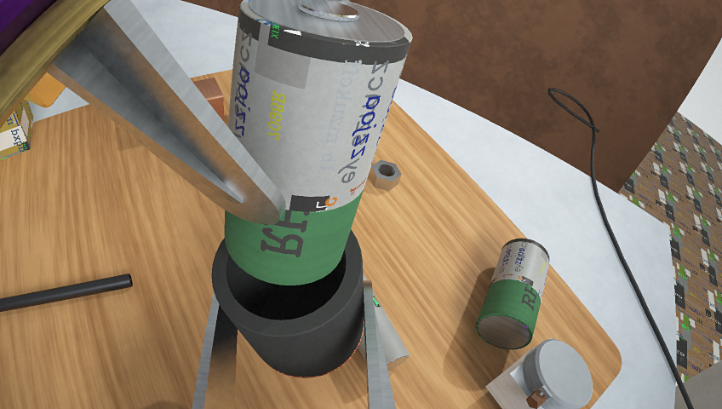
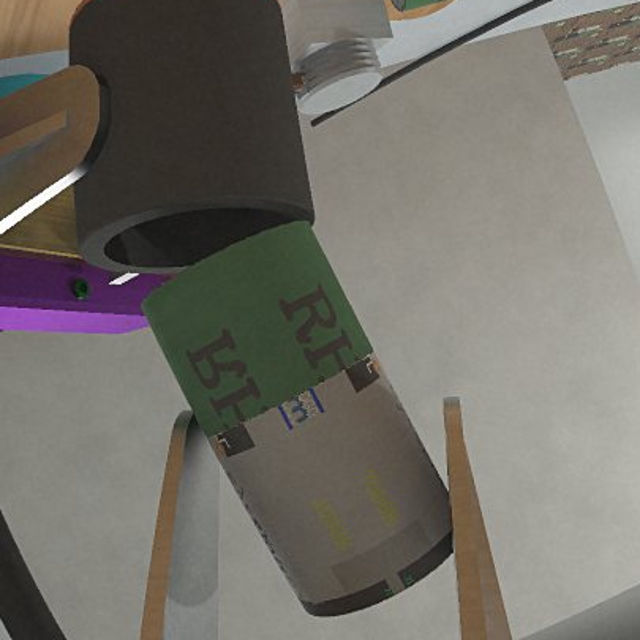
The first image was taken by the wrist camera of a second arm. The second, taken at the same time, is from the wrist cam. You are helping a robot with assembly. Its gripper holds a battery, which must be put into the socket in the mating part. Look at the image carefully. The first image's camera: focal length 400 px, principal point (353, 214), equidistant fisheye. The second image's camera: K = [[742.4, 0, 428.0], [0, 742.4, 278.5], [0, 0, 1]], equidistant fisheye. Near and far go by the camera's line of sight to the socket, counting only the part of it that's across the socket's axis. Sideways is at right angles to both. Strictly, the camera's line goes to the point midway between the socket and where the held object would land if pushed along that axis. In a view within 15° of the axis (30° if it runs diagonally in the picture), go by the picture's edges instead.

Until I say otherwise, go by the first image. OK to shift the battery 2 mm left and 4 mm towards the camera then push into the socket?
Not yet. Swing the battery's rear end 18° left and 5° towards the camera, pivoting on its tip. Then make that move, and slide it straight in.
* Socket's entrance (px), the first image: (284, 262)
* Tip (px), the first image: (284, 237)
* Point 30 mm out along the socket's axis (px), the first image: (261, 193)
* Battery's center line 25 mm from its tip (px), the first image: (297, 164)
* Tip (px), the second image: (224, 263)
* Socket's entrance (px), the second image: (197, 240)
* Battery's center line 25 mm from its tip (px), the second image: (289, 391)
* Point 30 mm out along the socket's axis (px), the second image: (223, 407)
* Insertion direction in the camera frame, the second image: [-0.20, -0.96, 0.18]
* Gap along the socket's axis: 5 mm
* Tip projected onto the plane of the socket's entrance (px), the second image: (220, 233)
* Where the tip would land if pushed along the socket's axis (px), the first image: (288, 248)
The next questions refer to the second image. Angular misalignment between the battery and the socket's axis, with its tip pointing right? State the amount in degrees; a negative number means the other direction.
-18
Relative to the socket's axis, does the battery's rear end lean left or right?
Right
